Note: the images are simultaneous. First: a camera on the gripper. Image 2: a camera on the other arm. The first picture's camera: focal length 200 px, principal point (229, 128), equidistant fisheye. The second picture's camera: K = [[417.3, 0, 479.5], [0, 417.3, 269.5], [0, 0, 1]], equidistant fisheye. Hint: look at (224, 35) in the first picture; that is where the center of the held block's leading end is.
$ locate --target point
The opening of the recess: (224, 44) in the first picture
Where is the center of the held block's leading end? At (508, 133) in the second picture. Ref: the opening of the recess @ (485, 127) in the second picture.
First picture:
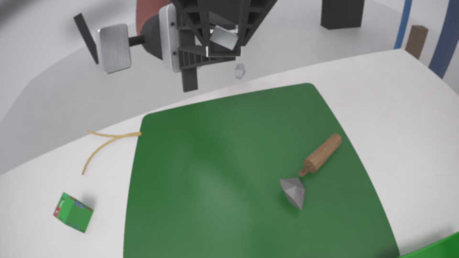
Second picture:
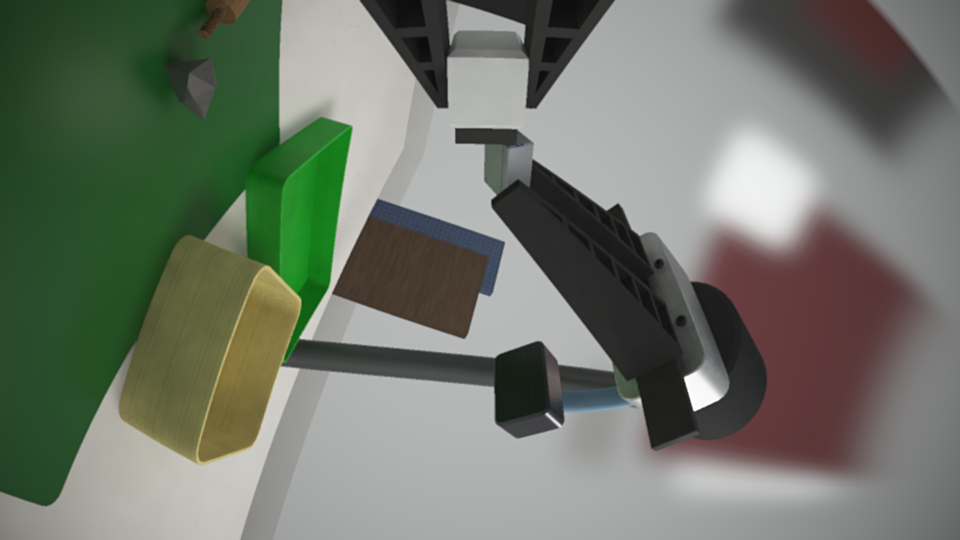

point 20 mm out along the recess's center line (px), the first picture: (224, 49)
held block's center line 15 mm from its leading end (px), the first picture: (224, 37)
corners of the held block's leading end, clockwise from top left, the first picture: (216, 26), (236, 34), (231, 44), (211, 36)
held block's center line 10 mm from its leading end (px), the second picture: (507, 162)
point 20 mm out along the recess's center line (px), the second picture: (483, 182)
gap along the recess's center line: 2.0 mm
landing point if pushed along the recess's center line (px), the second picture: (509, 127)
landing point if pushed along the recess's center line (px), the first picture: (224, 35)
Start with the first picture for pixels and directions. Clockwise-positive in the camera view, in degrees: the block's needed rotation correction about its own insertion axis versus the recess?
-26°
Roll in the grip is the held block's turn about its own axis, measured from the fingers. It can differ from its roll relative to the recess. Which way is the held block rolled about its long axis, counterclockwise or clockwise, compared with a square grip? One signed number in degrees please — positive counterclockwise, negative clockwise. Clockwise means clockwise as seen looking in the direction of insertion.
-26
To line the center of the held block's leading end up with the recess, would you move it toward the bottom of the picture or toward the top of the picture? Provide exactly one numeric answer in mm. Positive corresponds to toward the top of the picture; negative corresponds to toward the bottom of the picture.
-7.1
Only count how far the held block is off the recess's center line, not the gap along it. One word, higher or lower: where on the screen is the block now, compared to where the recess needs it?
higher
